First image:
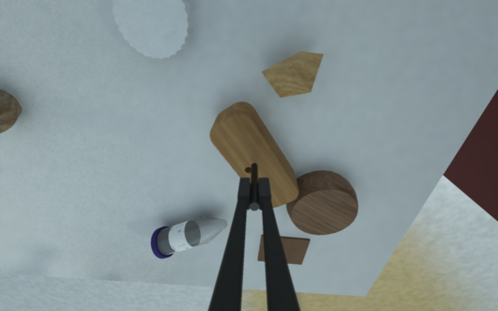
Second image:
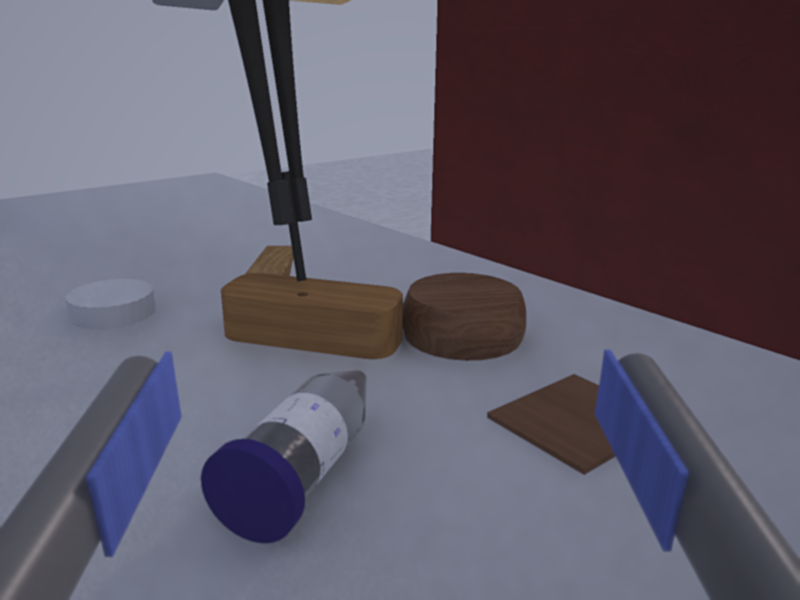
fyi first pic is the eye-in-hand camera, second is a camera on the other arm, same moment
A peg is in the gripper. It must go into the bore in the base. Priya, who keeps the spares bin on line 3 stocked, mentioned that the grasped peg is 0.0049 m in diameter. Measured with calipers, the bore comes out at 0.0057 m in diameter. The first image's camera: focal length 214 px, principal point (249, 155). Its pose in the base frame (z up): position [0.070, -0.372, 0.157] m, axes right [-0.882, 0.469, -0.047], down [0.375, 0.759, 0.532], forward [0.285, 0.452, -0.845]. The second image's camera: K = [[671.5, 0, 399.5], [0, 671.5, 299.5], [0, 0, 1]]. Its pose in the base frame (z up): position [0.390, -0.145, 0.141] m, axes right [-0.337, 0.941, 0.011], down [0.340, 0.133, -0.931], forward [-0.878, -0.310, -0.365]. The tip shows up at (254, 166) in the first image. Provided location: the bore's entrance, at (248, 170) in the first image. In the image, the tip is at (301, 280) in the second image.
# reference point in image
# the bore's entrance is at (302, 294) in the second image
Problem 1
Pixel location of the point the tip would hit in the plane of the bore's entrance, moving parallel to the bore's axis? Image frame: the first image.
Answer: (254, 162)
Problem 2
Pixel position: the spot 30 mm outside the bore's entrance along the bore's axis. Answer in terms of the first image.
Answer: (246, 197)
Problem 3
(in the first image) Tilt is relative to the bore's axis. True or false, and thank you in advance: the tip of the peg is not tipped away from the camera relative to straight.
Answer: False
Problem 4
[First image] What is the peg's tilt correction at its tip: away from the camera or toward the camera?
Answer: The tip needs 13° toward the camera.
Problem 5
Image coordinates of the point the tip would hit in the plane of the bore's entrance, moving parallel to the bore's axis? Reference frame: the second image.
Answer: (302, 288)
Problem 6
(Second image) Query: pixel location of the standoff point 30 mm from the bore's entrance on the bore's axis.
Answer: (300, 234)
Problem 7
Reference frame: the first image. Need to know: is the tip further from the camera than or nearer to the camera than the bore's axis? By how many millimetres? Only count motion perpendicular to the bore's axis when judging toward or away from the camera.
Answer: 7.2 mm nearer
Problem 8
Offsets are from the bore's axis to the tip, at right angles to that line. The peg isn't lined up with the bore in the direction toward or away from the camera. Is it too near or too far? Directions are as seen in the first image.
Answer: Too near
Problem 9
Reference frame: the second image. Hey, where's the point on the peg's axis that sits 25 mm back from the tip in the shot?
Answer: (294, 229)
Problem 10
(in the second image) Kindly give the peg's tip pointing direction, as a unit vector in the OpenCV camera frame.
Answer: [0.12, 0.97, 0.19]
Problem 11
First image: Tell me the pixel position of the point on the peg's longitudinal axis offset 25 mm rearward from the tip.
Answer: (254, 181)
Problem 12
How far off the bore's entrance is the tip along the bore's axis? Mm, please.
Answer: 4.3 mm
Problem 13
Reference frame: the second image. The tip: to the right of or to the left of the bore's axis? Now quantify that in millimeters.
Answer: 0.1 mm left
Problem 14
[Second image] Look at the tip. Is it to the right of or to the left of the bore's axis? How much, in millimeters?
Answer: 0.1 mm left
